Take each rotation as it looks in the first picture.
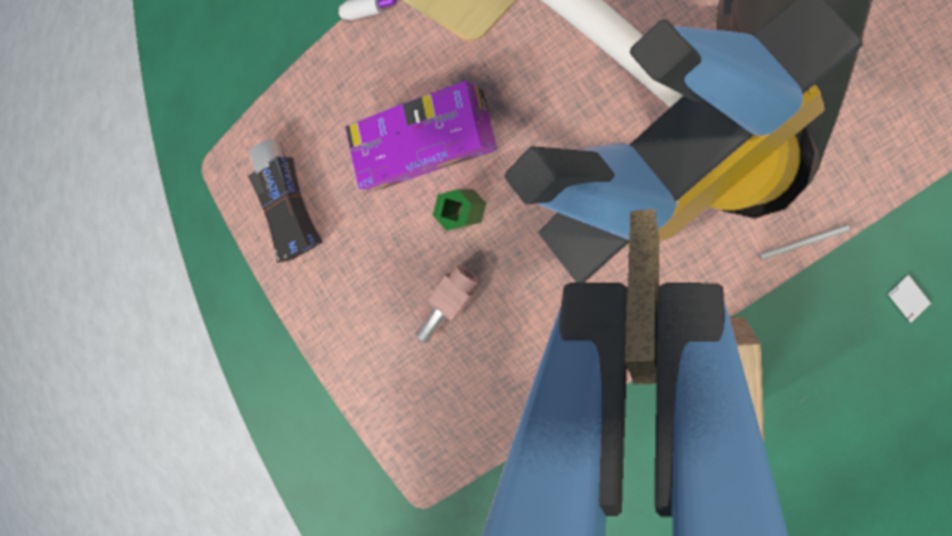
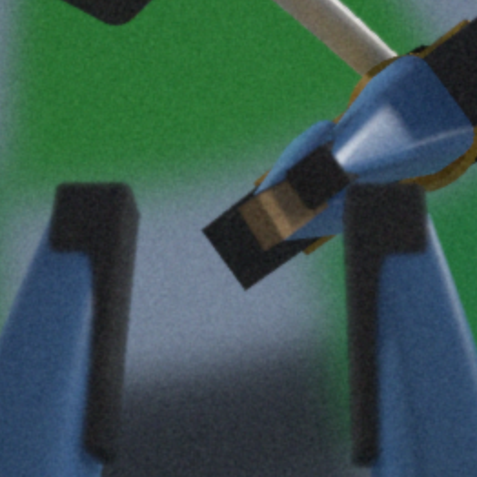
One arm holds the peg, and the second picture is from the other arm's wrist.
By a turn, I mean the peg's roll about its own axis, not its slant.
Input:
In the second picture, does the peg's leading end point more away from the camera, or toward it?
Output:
toward

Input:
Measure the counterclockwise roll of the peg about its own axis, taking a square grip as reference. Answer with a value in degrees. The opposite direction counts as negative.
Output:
4.5

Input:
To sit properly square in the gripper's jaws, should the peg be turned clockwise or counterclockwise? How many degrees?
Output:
4.5° clockwise
